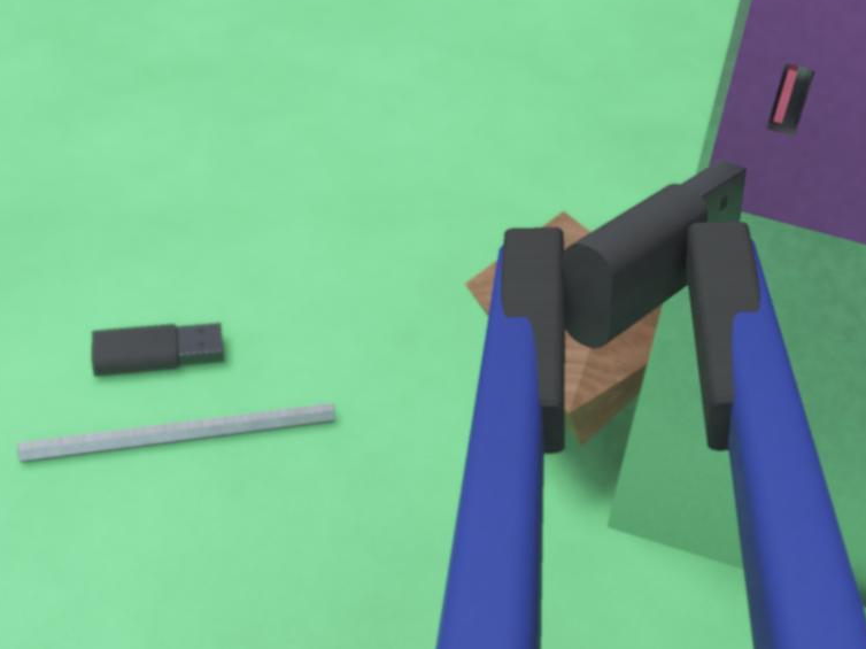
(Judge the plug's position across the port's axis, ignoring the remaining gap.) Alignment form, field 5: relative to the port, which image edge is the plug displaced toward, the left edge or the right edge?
Left edge
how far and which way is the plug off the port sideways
4.9 mm left
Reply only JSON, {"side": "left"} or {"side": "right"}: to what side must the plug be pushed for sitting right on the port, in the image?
{"side": "right"}
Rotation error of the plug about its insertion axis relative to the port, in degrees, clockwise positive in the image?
-9
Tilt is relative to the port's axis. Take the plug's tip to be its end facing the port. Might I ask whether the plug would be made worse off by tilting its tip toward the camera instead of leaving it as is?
No
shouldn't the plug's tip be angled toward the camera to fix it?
yes
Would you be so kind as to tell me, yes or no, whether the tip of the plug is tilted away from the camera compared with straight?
Yes
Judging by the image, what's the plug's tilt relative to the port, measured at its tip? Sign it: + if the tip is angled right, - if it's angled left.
23°
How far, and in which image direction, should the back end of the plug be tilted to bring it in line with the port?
23° to the right
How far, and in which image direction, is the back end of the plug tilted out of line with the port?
23° to the left
